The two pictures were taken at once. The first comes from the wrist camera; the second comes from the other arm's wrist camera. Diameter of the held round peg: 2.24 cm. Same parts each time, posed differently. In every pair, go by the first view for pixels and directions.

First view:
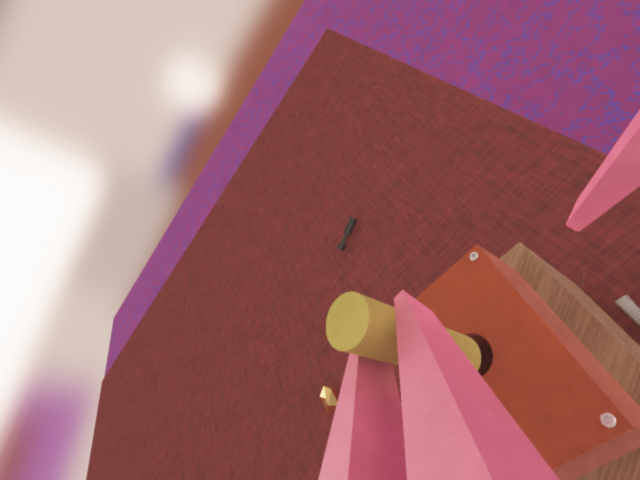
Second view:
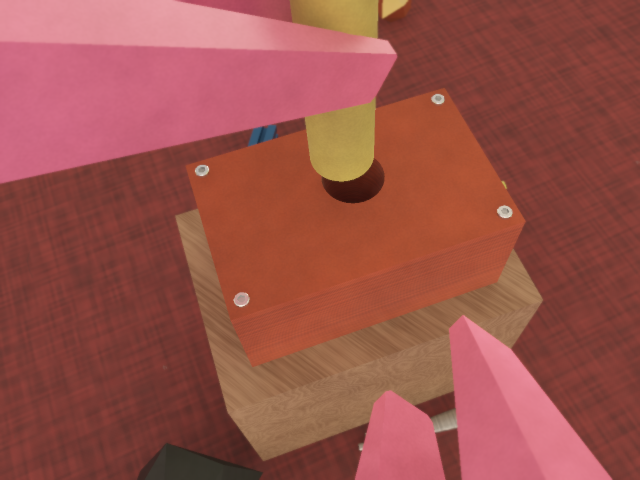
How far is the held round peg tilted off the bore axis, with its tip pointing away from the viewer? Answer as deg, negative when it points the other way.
2
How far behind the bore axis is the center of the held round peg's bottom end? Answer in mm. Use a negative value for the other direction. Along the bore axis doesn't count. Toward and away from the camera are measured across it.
-3.0
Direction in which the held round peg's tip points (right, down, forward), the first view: [0.73, 0.35, 0.58]
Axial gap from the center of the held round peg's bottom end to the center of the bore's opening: 15.2 mm

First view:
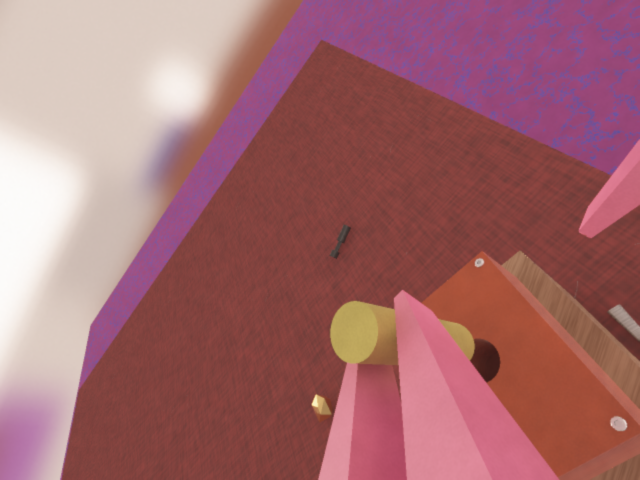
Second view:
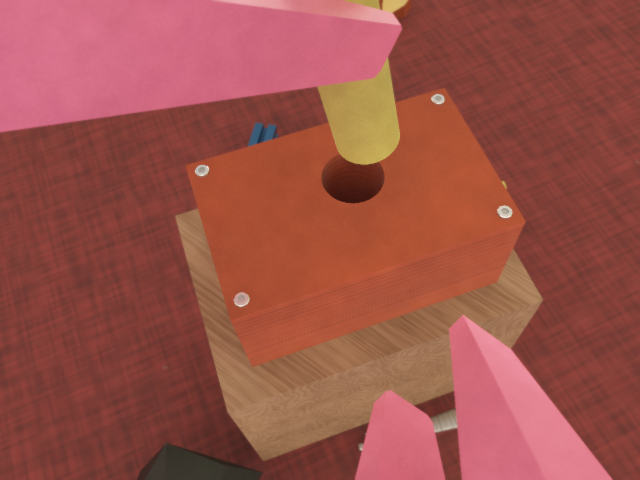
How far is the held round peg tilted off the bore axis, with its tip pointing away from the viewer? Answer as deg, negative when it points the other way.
7
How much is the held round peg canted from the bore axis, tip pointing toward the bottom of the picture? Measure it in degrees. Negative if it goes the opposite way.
-7
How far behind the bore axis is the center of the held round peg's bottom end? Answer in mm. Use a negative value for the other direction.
5.0
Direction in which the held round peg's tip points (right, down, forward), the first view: [0.69, 0.25, 0.68]
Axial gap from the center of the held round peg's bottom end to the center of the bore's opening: 19.7 mm
